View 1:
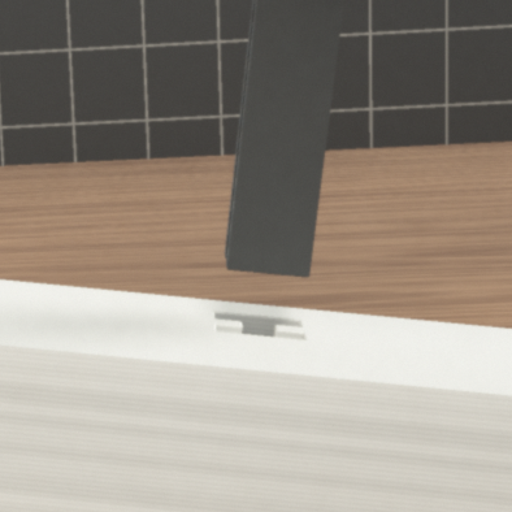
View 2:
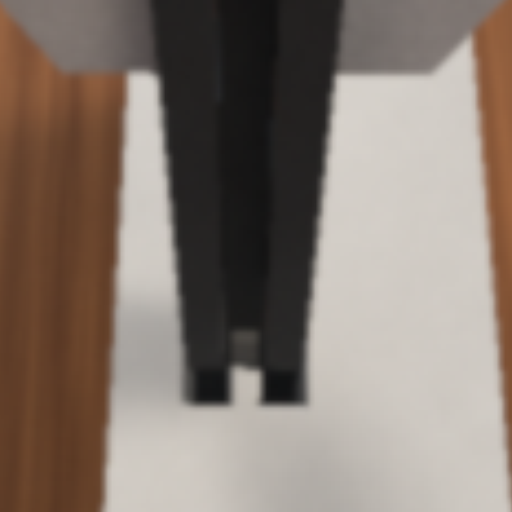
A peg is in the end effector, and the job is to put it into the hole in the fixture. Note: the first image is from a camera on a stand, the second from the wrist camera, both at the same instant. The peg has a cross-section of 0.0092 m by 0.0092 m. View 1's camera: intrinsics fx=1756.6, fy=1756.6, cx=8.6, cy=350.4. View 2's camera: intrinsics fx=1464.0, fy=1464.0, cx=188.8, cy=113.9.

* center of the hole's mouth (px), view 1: [258, 325]
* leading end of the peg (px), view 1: [265, 265]
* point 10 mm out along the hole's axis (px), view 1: [268, 240]
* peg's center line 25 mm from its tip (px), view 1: [291, 45]
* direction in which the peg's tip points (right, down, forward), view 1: [-0.08, 0.96, 0.25]
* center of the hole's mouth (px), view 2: [245, 346]
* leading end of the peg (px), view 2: [244, 314]
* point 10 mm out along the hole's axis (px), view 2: [245, 298]
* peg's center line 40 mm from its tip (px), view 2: [246, 31]
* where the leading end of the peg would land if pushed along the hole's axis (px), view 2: [244, 346]
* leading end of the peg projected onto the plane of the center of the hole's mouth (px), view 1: [258, 325]
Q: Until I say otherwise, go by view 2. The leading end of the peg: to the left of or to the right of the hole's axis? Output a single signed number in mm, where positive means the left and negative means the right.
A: 0.1
